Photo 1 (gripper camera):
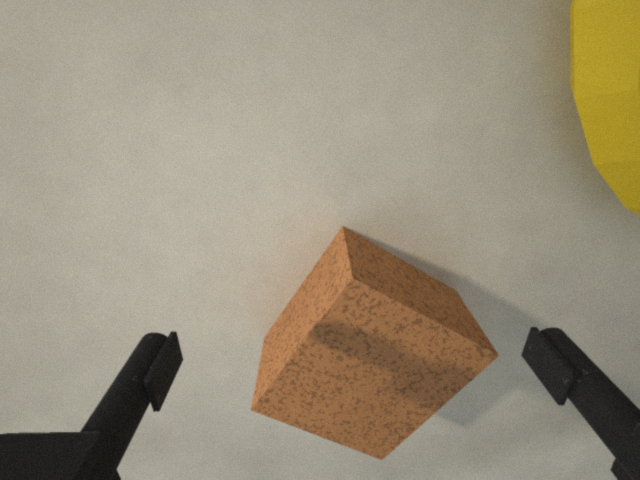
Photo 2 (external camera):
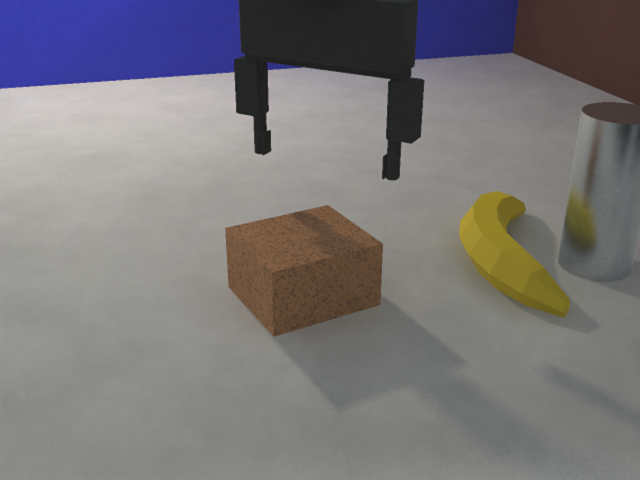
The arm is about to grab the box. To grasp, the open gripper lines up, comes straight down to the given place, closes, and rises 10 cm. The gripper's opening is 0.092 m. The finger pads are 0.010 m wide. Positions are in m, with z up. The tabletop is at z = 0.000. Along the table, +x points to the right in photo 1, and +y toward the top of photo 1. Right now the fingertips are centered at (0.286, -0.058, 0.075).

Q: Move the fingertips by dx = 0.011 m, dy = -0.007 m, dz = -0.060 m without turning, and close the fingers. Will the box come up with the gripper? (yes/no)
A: no

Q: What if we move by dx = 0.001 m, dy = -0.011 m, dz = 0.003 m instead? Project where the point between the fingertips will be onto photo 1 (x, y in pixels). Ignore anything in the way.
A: (355, 382)

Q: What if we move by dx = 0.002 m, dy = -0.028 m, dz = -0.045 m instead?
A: (343, 318)

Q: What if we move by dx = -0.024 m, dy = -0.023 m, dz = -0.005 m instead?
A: (271, 390)

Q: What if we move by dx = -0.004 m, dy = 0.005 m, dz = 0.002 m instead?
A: (339, 335)
